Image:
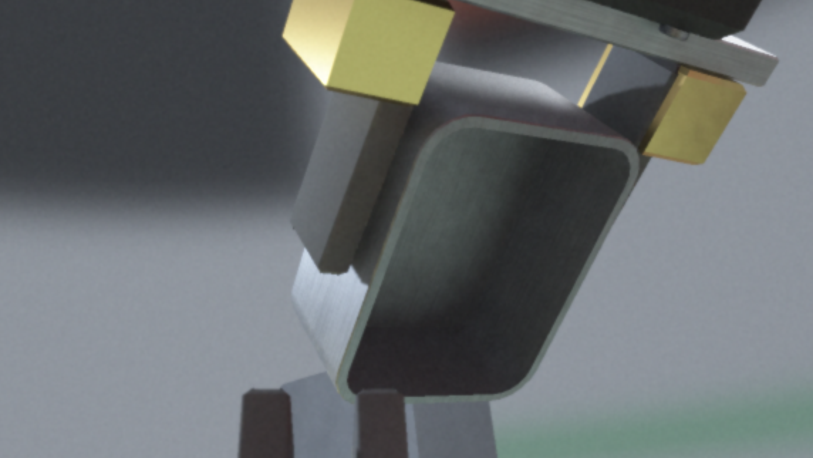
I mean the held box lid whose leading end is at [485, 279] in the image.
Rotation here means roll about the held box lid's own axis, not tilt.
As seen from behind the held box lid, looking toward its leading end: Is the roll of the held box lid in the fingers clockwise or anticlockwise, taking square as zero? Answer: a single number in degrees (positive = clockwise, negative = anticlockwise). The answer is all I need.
2.1
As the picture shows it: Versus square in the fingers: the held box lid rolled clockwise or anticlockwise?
anticlockwise
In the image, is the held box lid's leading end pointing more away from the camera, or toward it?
toward
